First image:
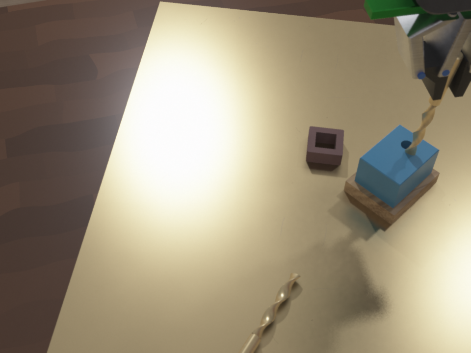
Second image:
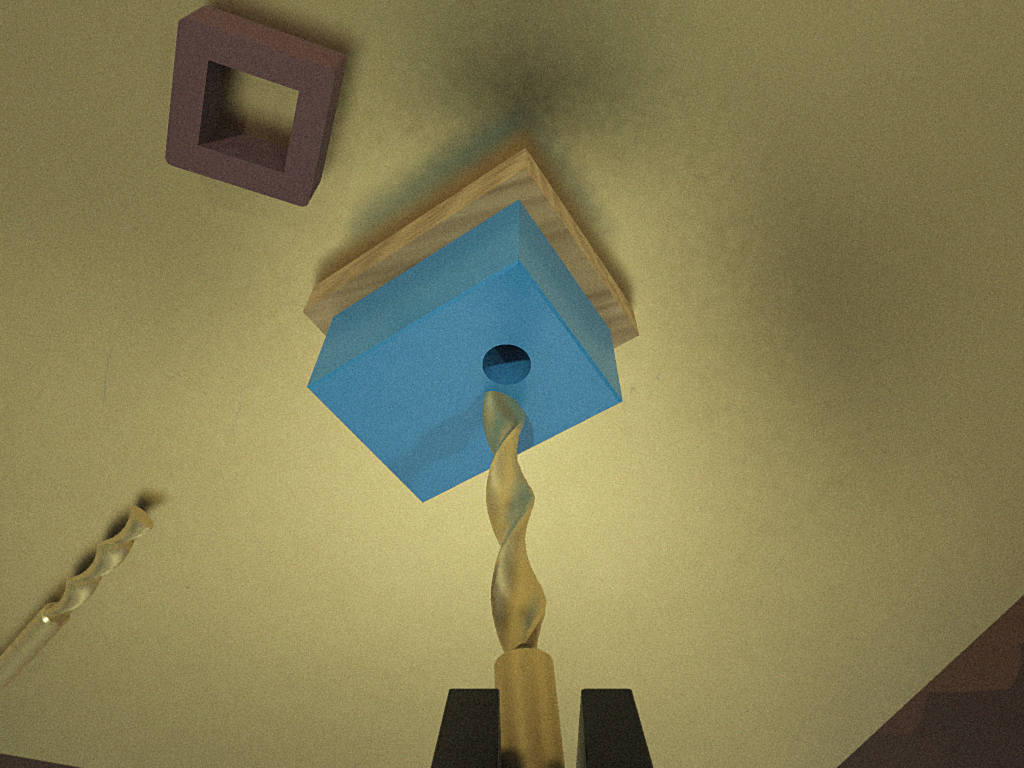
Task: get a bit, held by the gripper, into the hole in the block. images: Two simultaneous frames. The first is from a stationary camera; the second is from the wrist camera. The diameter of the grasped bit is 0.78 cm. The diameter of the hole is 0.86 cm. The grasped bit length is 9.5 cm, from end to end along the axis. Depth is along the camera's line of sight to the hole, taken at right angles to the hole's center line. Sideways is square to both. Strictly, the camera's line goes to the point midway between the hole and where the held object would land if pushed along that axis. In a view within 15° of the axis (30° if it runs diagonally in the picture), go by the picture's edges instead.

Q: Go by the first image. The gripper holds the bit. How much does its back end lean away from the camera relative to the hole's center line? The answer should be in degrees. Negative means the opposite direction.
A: -1
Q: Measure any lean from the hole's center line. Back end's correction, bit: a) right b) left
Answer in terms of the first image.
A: b
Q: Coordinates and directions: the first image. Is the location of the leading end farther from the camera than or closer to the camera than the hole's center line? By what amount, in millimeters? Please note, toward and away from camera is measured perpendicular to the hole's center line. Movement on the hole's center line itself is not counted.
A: closer, 7 mm
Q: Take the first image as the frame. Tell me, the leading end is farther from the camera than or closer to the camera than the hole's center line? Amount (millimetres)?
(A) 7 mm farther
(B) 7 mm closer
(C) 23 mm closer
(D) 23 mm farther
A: B
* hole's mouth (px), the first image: [406, 144]
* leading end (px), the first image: [409, 152]
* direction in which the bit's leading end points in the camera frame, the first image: [-0.10, 0.59, 0.80]
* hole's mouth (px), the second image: [506, 364]
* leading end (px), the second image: [502, 401]
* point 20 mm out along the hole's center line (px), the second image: [504, 436]
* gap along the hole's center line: 1 mm
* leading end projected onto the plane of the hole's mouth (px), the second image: [502, 400]
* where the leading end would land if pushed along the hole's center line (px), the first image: [409, 153]
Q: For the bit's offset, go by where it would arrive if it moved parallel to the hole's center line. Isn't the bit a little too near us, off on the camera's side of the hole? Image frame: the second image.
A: No
